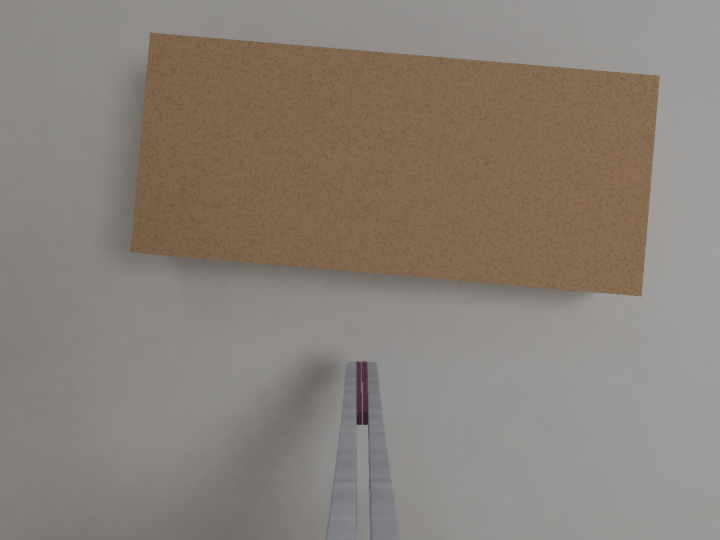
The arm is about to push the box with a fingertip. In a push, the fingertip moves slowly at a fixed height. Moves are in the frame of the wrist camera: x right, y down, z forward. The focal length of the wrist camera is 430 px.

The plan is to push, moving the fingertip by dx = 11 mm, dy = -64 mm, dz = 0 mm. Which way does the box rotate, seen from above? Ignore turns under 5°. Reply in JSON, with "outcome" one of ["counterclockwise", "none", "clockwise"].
{"outcome": "none"}

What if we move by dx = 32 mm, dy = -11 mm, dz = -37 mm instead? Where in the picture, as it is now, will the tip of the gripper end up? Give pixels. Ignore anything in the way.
(486, 359)

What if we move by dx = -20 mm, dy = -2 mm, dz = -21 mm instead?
(295, 377)

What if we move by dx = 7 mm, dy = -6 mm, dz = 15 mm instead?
(379, 342)

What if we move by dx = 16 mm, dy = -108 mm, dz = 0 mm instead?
(408, 57)
